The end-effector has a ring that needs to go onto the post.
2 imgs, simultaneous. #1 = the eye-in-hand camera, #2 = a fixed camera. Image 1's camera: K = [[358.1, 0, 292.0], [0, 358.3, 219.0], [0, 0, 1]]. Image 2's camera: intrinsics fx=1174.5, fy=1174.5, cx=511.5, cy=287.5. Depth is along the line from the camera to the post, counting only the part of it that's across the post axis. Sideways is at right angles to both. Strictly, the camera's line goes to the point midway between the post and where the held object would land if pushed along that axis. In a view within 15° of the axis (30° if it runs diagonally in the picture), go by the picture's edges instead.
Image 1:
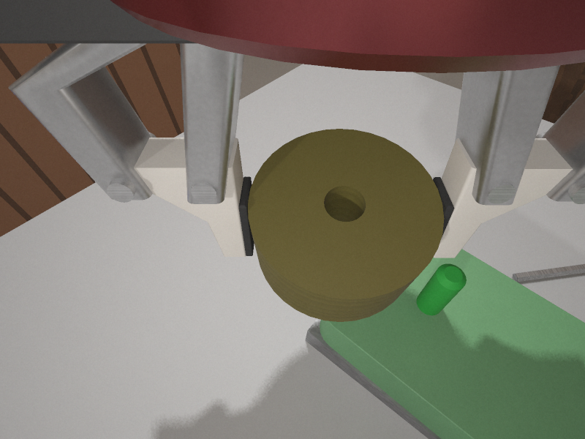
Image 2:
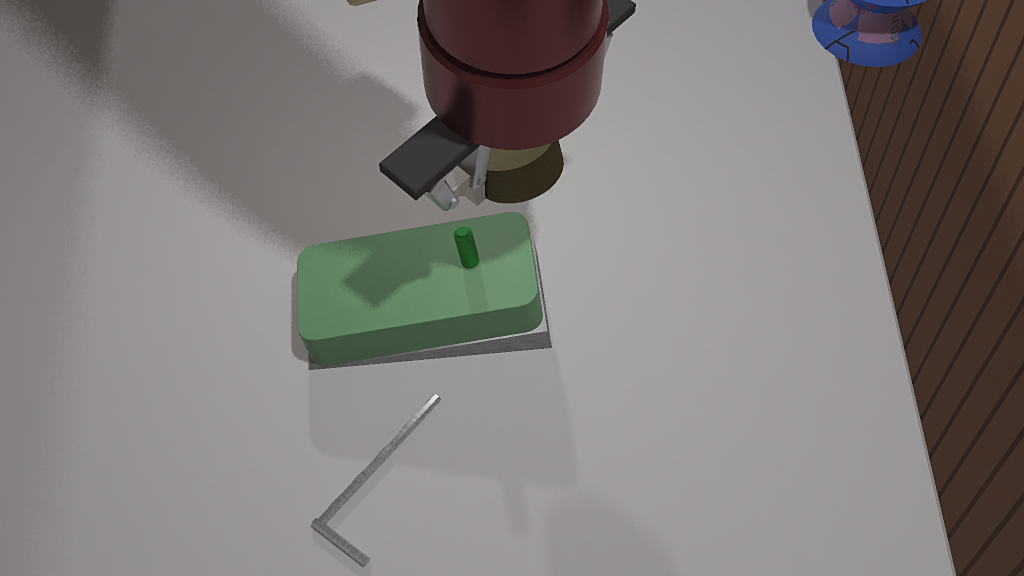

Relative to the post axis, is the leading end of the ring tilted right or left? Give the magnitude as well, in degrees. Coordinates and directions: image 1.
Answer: Left, 3°
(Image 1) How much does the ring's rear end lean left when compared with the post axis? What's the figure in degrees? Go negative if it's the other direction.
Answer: -3
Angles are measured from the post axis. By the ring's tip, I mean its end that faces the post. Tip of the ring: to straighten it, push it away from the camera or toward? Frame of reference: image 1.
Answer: Toward
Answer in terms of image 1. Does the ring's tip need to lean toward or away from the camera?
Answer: It needs to lean toward the camera.
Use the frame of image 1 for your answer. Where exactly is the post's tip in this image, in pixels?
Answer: [453, 274]
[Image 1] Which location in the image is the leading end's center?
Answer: [335, 242]
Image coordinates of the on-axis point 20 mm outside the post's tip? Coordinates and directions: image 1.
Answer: [485, 235]
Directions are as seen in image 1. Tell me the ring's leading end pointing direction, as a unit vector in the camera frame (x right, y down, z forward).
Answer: [0.01, 0.46, 0.89]
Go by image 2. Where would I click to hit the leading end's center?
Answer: [517, 169]
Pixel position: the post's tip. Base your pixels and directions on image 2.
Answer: [462, 231]
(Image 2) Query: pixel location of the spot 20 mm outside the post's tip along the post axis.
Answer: [454, 201]
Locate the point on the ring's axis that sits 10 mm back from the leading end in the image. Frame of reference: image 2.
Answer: [512, 152]
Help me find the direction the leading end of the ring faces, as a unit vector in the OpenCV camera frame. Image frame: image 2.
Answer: [0.21, 0.63, 0.74]
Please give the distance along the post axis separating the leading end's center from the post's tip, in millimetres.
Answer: 11.3 mm
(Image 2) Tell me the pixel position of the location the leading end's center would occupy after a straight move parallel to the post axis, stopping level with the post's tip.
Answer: [521, 187]
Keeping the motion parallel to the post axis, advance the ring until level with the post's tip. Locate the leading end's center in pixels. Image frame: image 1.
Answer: [331, 263]
